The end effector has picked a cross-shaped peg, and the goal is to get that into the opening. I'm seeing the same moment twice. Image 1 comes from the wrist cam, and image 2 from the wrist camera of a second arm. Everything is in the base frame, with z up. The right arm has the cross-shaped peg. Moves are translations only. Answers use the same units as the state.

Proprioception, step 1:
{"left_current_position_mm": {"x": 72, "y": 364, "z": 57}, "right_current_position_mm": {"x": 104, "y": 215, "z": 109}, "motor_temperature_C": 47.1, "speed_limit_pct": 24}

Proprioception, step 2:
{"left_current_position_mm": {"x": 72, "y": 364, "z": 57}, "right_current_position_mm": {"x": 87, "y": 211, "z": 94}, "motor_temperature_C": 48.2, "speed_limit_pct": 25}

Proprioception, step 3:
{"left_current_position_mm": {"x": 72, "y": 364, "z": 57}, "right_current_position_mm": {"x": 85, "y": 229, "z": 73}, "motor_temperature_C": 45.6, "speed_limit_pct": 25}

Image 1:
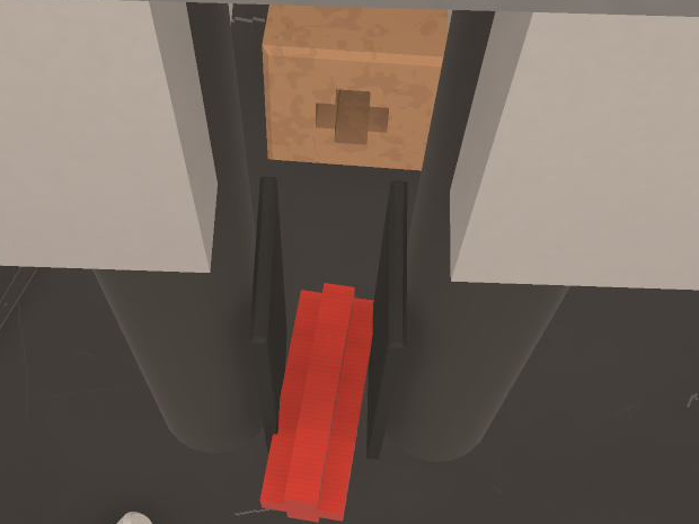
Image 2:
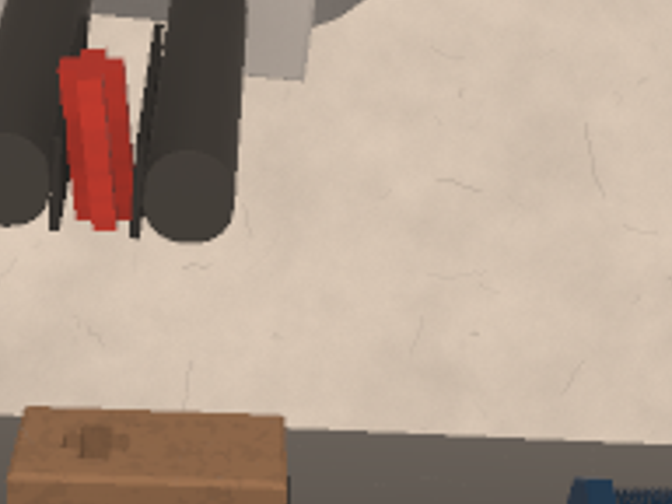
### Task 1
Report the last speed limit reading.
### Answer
25%
